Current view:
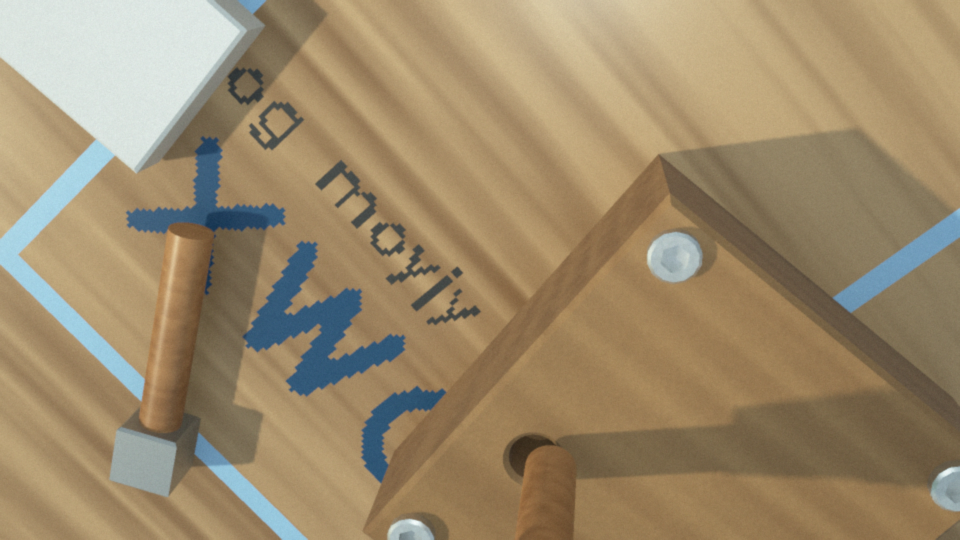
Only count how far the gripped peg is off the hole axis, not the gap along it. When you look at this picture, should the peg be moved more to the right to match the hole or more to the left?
left
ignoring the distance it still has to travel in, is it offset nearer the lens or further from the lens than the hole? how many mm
nearer the lens, 1 mm
